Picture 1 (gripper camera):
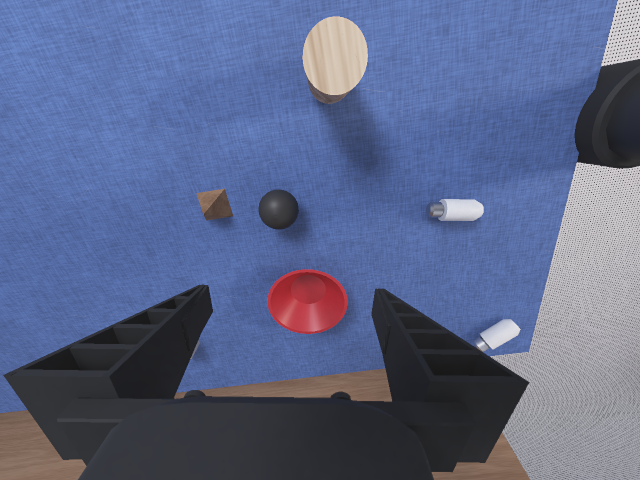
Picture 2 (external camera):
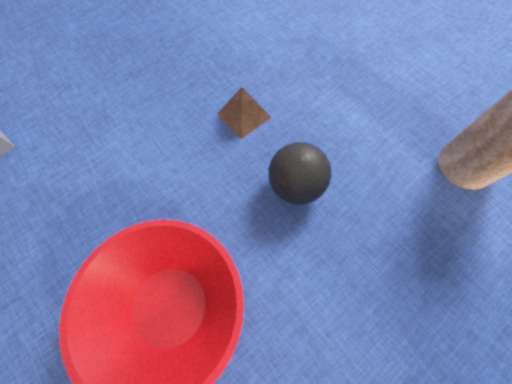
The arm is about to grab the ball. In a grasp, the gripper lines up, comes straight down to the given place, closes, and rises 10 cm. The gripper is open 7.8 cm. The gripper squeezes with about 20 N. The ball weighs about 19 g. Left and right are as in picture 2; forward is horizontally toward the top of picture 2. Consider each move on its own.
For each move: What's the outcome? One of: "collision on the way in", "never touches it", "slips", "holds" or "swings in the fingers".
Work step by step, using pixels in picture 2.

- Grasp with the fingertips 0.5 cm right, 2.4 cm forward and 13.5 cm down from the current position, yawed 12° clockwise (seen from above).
Open fingertips: [307, 115] and [357, 225]
Their height above the table: 2.6 cm
Way in: clear.
The fingers overlap it by 1.0 cm from their tips.
They meet a corner or a slope.
That's too steep for friction to hold.
Answer: slips

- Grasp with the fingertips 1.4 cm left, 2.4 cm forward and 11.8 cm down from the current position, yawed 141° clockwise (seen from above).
Open fingertips: [239, 130] and [374, 176]
Their height above the table: 4.3 cm
Way in: clear.
Between the pads: nothing. They close 0.4 cm short of it.
Answer: never touches it
